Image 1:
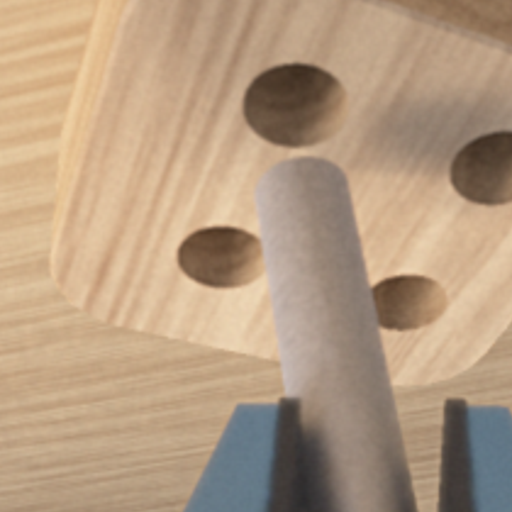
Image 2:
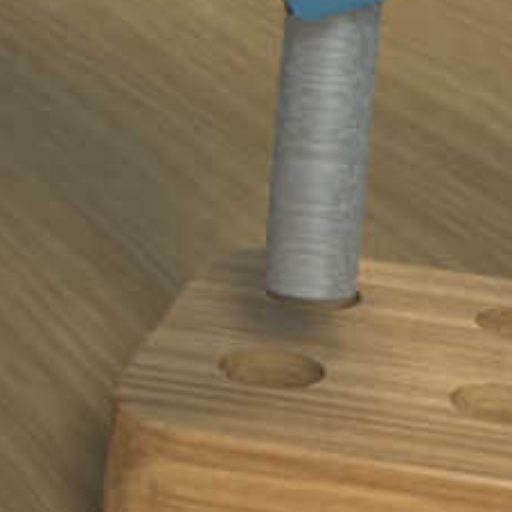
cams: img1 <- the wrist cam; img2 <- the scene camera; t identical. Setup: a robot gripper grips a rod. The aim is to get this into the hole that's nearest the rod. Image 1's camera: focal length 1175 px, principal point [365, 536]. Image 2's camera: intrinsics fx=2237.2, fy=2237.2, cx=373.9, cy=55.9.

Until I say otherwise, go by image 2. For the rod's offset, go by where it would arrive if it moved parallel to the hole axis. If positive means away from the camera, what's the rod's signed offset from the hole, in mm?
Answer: +1 mm

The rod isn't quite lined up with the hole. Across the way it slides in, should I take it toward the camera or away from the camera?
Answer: toward

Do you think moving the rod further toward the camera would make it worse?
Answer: No

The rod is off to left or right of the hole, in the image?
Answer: Right

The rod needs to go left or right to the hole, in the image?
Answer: Left

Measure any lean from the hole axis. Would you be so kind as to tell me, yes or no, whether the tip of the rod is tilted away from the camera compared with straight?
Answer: No

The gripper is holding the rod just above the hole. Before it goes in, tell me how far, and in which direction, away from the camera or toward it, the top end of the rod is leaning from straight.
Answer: 6 degrees, away from the camera

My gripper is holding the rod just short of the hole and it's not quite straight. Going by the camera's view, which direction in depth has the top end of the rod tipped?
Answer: Away from the camera
